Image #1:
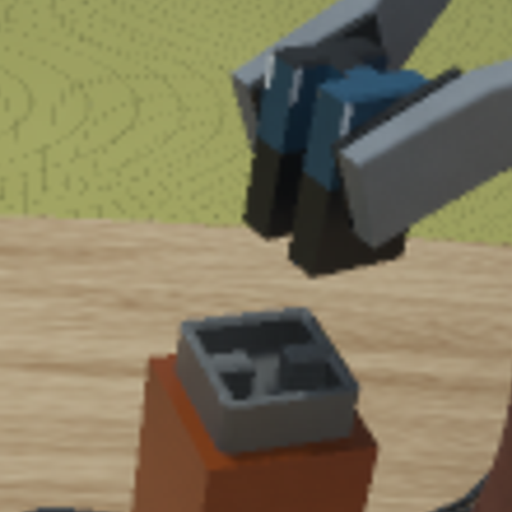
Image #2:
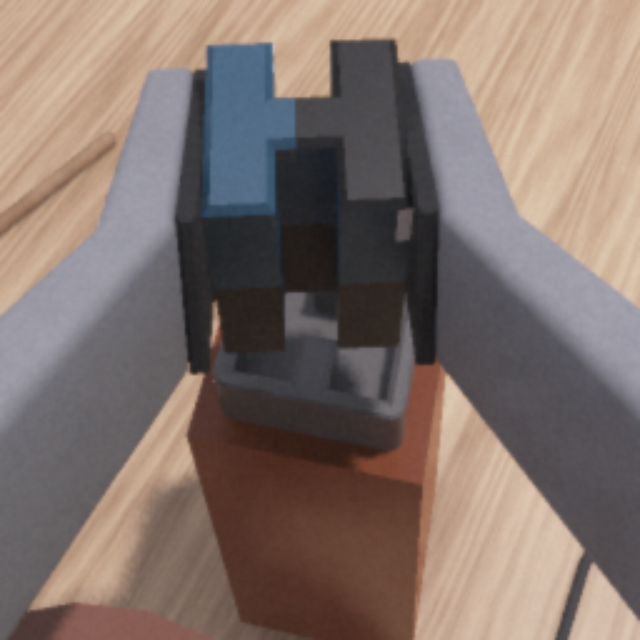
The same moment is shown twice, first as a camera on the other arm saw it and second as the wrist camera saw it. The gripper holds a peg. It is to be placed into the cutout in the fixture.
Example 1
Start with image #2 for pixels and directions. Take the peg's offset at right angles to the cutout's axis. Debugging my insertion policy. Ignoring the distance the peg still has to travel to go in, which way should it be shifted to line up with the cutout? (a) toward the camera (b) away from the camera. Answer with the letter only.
b
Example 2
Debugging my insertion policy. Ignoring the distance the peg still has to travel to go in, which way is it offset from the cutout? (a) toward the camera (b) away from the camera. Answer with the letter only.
a
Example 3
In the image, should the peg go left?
No
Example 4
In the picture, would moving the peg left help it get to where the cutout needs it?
No
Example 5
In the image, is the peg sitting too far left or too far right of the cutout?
Left
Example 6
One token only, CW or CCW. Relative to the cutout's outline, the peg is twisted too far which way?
CCW
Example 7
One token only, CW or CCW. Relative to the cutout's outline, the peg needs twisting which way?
CW
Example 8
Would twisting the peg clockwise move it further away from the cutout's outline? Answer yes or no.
No
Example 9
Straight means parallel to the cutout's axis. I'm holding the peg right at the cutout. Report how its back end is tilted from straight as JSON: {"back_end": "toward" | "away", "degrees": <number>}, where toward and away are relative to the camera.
{"back_end": "toward", "degrees": 3}
